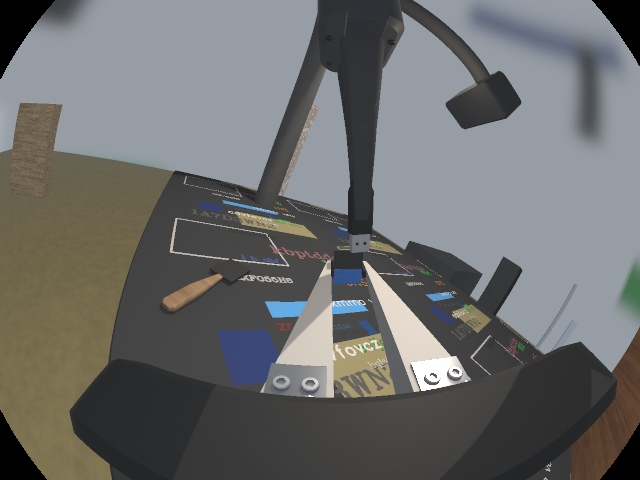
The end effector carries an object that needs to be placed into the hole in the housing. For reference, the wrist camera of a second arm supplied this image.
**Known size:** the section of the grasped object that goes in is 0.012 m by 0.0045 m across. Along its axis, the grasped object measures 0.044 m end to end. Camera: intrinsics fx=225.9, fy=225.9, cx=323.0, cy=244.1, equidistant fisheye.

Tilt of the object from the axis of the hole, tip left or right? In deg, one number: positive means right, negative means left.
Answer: 1
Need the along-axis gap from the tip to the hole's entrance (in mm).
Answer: 0.3 mm
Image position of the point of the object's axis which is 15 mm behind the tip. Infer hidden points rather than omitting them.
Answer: (360, 228)
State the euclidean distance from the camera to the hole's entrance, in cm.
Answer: 15.1 cm
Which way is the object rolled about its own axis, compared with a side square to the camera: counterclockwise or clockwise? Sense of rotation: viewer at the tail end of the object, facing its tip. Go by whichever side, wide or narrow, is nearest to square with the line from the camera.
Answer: counterclockwise
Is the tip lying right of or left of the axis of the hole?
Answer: right
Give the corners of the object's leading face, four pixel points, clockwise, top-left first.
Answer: (349, 251), (366, 249), (369, 251), (351, 253)
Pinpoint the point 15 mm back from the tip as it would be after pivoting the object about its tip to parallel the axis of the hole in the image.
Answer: (360, 228)
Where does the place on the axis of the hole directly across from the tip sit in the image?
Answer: (348, 247)
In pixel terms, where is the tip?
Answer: (359, 251)
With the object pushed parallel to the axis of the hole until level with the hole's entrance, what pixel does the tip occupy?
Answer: (359, 251)
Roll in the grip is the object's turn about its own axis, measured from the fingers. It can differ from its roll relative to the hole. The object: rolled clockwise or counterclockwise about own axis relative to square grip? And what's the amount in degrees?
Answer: counterclockwise, 16 degrees
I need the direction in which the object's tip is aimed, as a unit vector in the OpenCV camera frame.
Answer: [0.01, 0.96, 0.29]
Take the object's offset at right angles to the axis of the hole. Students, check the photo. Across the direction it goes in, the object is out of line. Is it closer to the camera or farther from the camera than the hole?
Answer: Closer
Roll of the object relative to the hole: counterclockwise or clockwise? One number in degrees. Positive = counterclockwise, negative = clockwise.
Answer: 16
